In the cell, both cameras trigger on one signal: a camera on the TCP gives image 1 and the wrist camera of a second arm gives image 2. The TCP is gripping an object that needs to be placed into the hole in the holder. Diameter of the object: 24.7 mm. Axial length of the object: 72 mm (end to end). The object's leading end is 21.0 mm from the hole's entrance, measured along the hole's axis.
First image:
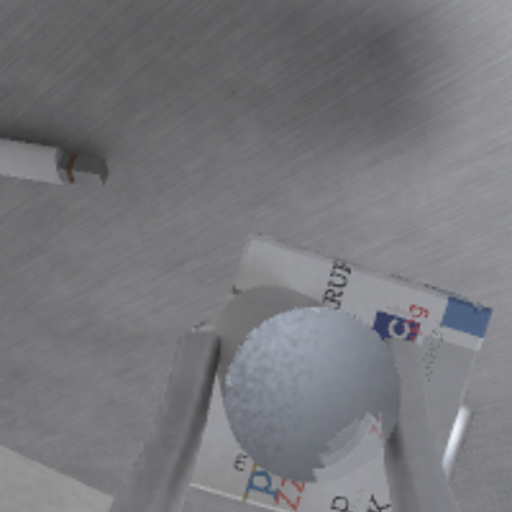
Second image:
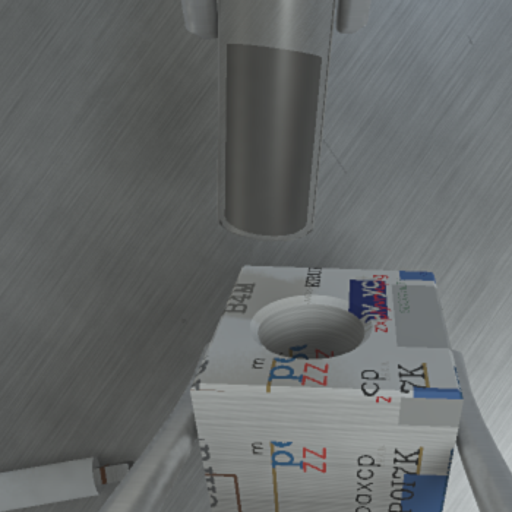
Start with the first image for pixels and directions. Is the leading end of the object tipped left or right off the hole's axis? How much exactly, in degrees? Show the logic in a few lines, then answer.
Leading end at (269, 342)
50 mm back along its center line: (296, 374)
If it were straight, that would be at (260, 380)
The difference has a component of 35.4 px right
At about 6.22 px/mm, that's 35.4 / 6.22 = 5.7 mm
Its rear end leans asin(5.7 / 50) = 7° that way, so its leading end points left
Answer: 7° left
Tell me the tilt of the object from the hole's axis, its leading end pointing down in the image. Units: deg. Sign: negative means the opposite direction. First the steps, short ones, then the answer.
Leading end at (269, 342)
50 mm back along its center line: (296, 374)
If it were straight, that would be at (260, 380)
The difference has a component of 5.6 px up in the image
At about 6.14 px/mm, that's 5.6 / 6.14 = 0.9 mm
Its rear end leans asin(0.9 / 50) = 1° that way, so its leading end points down in the image
Answer: +1
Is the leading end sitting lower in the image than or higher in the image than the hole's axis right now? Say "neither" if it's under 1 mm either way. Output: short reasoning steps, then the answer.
Leading end at (269, 342), hole at (306, 403)
Gap along the axis ≈ 21.0 mm
Pushed straight in, it lands at (272, 331)
Its miss has a component of 72.4 px up in the image
Scale that way ≈ 4.19 px/mm
Offset = 72.4 / 4.19 = 17.3 mm
Answer: higher
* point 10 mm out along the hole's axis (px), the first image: (306, 412)
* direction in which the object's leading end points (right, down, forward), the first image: [-0.14, -0.12, 0.98]
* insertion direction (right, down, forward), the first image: [-0.03, -0.14, 0.99]
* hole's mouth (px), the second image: (311, 324)
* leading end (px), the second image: (265, 225)
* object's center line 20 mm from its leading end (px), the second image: (270, 146)
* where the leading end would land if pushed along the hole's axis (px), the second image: (270, 296)
